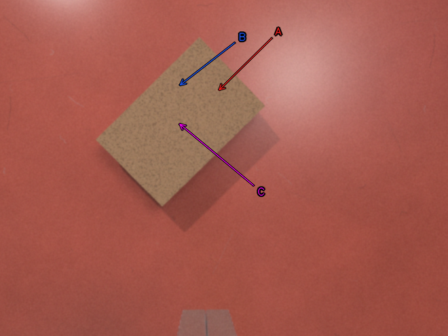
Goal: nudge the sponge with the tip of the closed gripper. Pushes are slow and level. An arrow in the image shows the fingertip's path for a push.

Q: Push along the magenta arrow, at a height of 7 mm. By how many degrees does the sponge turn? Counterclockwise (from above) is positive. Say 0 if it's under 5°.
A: 0

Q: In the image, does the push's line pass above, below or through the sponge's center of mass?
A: Through it

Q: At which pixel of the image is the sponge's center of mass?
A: [181, 124]

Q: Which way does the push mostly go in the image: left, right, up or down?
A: left

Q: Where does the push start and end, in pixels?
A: From [253, 185] to [179, 124]
